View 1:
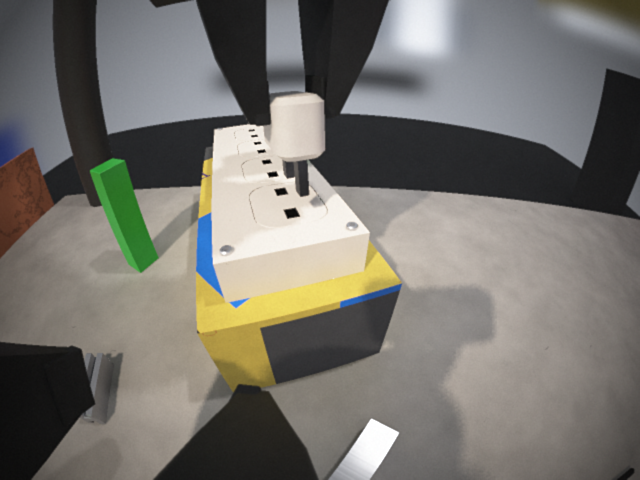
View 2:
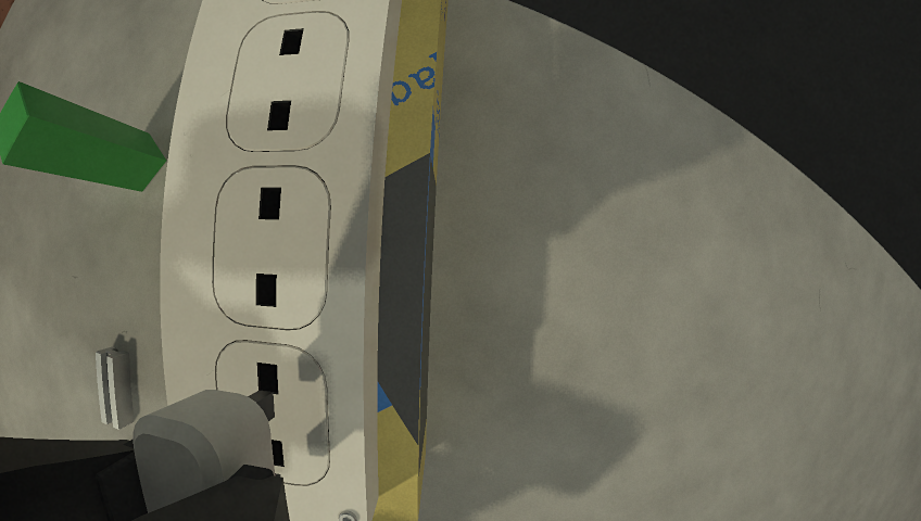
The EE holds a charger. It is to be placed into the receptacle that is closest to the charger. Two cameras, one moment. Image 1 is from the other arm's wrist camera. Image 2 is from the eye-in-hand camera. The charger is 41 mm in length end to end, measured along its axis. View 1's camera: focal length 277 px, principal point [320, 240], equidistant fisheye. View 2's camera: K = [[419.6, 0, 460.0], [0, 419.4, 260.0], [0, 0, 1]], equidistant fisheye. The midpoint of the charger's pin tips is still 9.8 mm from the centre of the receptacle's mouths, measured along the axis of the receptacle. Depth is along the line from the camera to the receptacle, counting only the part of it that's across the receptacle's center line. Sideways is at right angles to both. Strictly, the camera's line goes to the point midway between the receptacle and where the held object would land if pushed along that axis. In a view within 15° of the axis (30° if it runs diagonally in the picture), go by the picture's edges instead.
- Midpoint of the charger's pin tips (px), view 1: [295, 184]
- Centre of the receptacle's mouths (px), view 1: [286, 201]
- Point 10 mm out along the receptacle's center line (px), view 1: [284, 182]
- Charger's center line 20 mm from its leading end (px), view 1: [292, 141]
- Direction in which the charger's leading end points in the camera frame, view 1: [0.03, 0.82, 0.57]
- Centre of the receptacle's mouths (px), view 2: [270, 416]
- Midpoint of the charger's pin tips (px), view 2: [271, 444]
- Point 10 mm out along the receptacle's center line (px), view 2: [254, 431]
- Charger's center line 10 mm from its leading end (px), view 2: [253, 459]
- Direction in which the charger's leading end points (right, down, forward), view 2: [0.00, 0.04, 1.00]
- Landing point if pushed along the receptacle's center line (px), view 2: [284, 429]
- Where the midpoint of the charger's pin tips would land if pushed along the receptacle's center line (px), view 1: [296, 203]

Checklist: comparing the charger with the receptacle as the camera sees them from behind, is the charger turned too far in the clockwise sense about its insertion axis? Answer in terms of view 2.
No

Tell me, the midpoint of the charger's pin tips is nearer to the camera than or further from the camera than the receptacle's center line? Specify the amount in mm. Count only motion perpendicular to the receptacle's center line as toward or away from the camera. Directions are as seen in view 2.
0 mm

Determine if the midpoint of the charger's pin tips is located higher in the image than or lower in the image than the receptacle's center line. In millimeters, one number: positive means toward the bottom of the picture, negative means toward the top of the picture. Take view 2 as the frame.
5

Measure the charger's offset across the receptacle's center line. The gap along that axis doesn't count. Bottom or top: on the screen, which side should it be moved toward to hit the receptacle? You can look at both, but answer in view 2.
top

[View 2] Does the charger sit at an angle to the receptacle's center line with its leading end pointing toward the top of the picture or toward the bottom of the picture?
Down

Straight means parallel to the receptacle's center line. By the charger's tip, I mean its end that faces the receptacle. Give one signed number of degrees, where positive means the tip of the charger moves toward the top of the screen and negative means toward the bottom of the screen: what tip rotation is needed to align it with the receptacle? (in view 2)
3

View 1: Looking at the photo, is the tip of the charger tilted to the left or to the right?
To the right.

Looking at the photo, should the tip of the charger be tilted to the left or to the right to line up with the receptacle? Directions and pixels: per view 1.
To the left.
